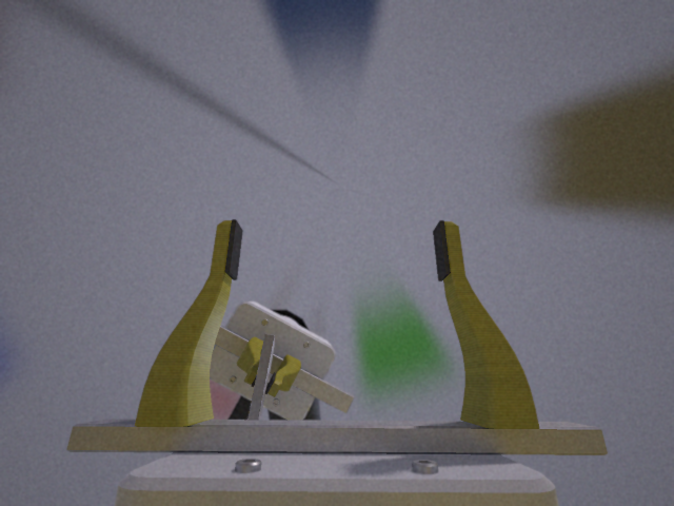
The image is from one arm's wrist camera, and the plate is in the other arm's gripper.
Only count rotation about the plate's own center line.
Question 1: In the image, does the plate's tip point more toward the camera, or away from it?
toward
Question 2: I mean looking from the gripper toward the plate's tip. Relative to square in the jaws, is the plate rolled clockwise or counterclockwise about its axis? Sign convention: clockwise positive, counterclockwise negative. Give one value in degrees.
18
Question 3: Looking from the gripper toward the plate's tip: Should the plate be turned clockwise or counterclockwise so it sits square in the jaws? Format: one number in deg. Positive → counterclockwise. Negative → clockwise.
18
